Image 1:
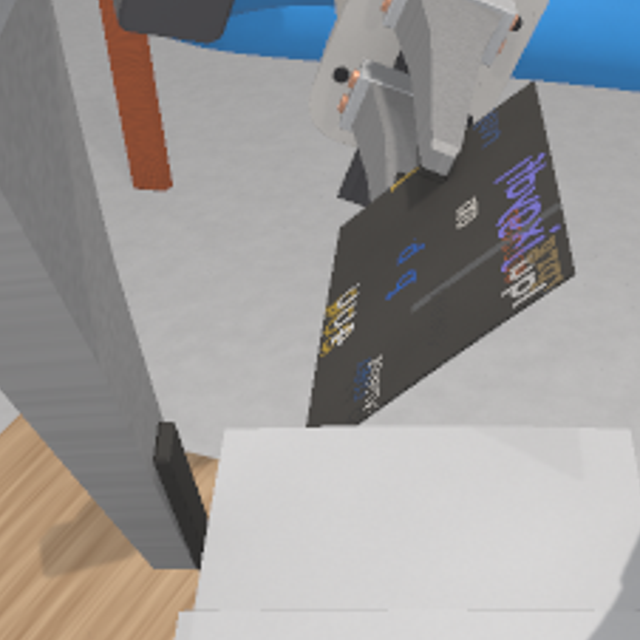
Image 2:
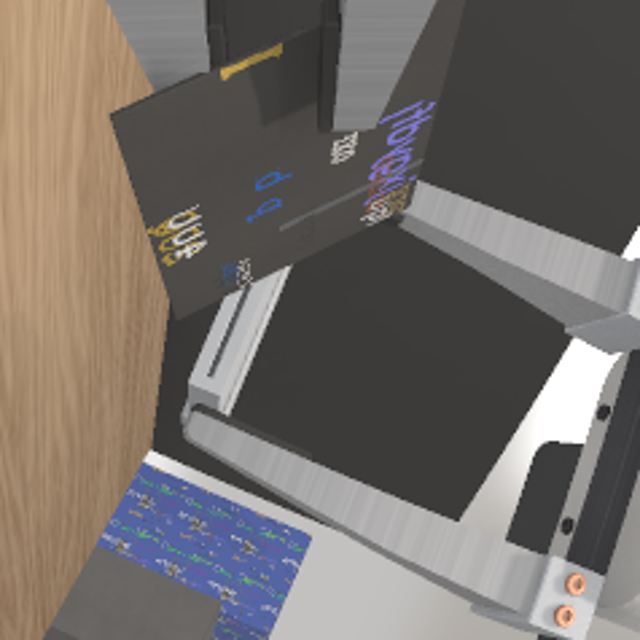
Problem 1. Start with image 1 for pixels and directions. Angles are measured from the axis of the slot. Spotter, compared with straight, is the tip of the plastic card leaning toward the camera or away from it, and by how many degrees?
Toward the camera, 5.3°

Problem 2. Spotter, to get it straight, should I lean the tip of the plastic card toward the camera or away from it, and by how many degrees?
Away from the camera, 5.3°

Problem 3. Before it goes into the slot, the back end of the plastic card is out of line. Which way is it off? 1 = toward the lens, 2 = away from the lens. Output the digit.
2

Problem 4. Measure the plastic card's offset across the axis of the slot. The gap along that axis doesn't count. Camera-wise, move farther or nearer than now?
Farther

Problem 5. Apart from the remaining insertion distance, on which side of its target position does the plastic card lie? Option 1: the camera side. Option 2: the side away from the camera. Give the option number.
1

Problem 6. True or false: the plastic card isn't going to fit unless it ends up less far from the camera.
False
